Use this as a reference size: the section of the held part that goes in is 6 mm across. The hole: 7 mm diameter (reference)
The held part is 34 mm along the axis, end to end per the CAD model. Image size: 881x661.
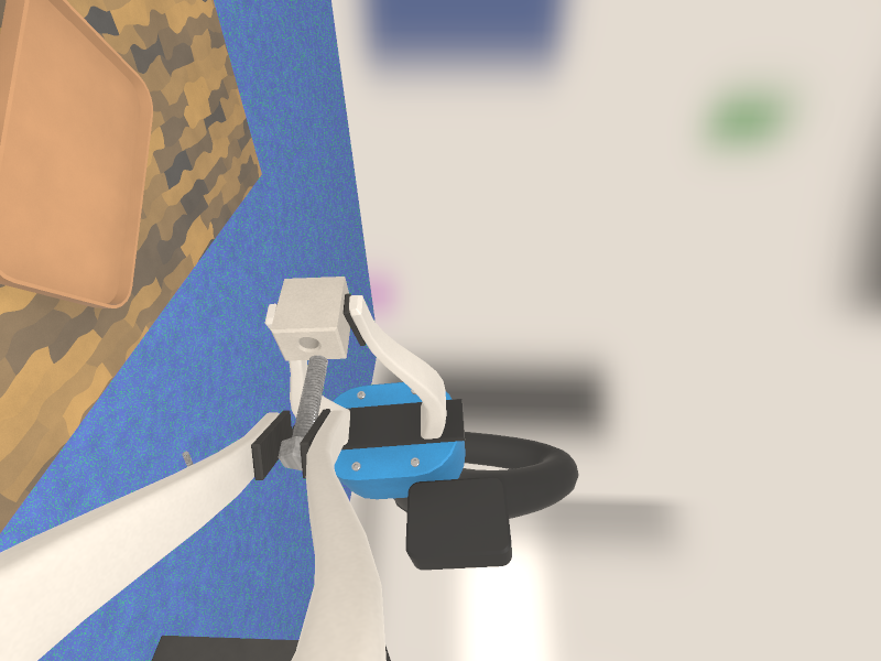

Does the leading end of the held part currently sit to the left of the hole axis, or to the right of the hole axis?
Right

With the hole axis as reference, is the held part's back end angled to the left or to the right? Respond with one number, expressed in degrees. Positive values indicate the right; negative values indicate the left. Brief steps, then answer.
Leading end at (318, 360)
30 mm back along its center line: (300, 449)
If it were straight, that would be at (303, 449)
The difference has a component of 2.3 px to the left
At about 3.8 px/mm, that's 2.3 / 3.8 = 0.6 mm
Its back end leans asin(0.6 / 30) = 1° that way, so its leading end points to the right
=> -1

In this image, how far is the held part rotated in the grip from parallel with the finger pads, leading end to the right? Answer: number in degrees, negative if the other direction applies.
1

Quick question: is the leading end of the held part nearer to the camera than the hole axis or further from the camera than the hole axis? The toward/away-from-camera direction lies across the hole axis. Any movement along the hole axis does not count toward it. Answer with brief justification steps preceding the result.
Leading end at (318, 360), hole at (308, 344)
Gap along the axis ≈ 16.1 mm
Pushed straight in, it lands at (325, 321)
Its miss has a component of 25.9 px nearer to the camera
Scale that way ≈ 1.81 px/mm
Offset = 25.9 / 1.81 = 14.3 mm
=> Nearer

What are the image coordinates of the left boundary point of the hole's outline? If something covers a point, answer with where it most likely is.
(298, 343)

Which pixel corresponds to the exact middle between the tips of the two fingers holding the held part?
(308, 424)

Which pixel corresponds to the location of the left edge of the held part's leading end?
(309, 358)

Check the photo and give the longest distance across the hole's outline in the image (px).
20 px

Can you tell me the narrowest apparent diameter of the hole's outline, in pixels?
12 px

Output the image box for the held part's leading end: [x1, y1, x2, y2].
[309, 354, 328, 365]

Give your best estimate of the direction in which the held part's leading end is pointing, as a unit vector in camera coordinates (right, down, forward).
[-0.01, -0.77, 0.64]

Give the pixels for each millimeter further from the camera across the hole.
1.7

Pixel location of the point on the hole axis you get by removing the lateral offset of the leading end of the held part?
(301, 382)

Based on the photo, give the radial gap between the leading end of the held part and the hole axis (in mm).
14.9 mm
